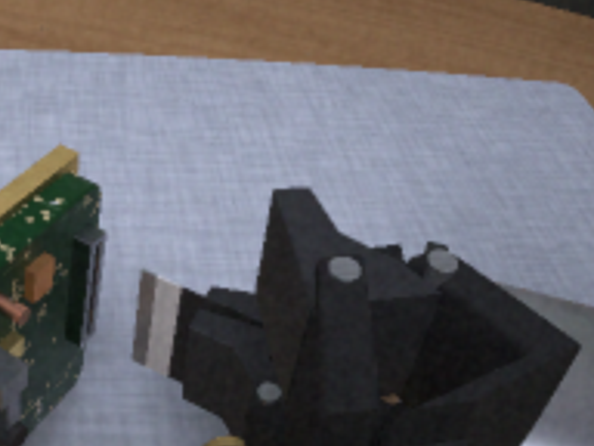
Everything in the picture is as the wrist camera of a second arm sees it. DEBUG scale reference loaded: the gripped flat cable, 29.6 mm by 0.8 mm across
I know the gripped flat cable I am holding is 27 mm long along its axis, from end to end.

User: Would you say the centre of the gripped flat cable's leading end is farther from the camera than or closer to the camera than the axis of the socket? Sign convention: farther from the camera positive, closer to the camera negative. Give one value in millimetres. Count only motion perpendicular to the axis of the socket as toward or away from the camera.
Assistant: -2

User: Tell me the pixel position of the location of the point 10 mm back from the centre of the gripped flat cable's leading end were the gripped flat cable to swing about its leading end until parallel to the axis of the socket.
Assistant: (173, 336)

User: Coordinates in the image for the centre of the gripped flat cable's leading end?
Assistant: (136, 316)

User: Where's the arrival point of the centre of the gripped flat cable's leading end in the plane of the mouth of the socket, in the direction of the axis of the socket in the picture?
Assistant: (90, 291)

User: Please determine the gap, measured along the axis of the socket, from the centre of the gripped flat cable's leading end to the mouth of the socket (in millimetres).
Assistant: 13 mm

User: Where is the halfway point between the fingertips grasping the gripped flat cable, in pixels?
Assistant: (196, 343)

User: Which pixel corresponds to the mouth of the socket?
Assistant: (93, 292)

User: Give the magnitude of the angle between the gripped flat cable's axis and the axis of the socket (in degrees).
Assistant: 3°
